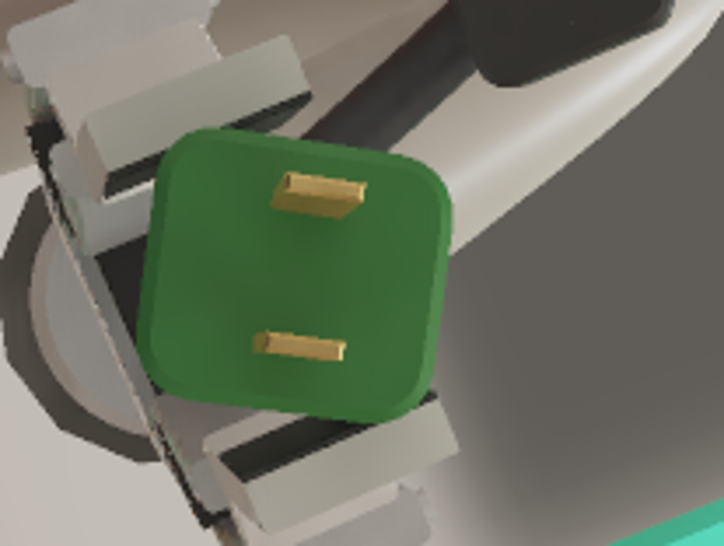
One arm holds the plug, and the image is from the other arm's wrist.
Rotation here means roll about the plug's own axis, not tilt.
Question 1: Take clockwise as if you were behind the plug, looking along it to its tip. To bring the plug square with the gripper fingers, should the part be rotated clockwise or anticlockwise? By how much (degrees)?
Clockwise, 31 degrees
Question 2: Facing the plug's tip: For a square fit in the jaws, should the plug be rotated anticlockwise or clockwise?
Anticlockwise
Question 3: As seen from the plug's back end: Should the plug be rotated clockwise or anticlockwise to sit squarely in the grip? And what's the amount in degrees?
Clockwise, 31 degrees
